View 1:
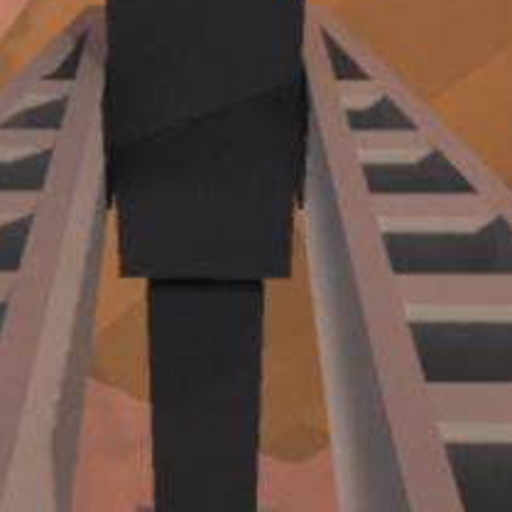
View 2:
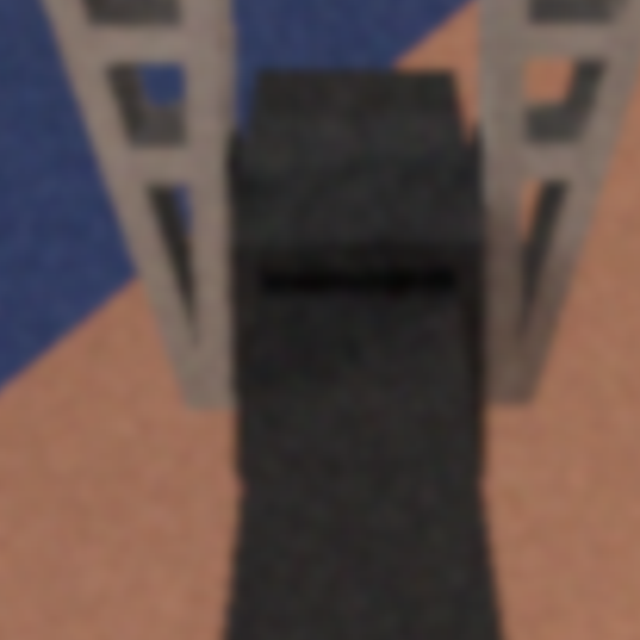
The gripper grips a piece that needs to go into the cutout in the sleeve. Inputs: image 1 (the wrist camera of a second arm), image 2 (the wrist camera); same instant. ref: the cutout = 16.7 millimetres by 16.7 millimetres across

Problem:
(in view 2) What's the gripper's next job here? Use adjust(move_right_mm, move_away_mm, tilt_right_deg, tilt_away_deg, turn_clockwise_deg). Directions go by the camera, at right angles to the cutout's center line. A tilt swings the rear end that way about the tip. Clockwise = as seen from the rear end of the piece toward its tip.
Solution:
adjust(0.0, -0.3, 0, 0, 0)
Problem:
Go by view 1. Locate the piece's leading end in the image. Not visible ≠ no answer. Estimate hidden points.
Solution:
[205, 244]
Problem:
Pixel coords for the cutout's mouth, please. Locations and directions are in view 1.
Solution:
[205, 220]
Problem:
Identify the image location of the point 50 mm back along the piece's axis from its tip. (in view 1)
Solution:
[205, 478]
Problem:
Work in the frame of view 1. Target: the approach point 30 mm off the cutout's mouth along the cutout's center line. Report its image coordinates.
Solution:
[205, 372]
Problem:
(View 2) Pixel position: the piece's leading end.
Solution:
[359, 384]
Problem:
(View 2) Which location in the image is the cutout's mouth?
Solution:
[359, 363]
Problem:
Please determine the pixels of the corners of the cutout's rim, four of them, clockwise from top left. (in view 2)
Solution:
[257, 269], [458, 267], [456, 454], [263, 456]
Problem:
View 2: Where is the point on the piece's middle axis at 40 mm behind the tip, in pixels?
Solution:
[362, 587]
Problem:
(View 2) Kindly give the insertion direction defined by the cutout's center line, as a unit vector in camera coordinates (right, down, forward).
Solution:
[-0.02, -0.40, 0.92]
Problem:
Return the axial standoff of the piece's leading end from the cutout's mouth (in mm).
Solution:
5 mm
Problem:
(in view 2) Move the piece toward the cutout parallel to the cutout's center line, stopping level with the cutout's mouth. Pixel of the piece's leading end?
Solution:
[359, 366]
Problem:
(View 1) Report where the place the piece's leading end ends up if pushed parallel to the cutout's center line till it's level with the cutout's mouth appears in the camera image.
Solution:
[205, 219]
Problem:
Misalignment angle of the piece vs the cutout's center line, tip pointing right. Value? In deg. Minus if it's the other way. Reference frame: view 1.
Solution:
0.0
